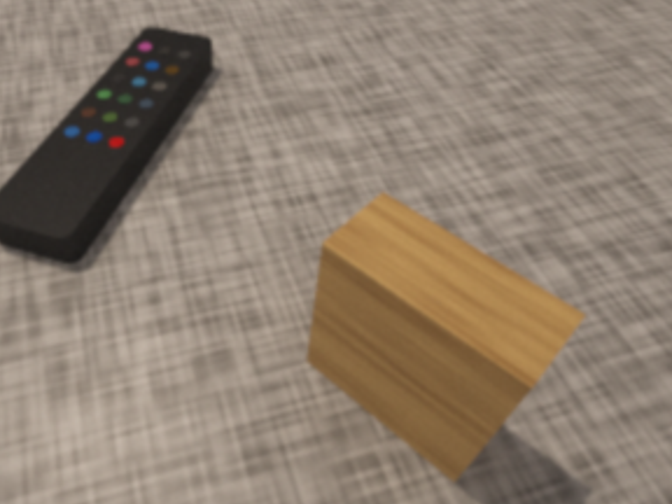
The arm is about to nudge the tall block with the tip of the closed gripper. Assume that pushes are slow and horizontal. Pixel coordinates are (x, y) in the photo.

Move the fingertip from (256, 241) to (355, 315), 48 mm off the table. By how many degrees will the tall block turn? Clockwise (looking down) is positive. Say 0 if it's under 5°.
-6
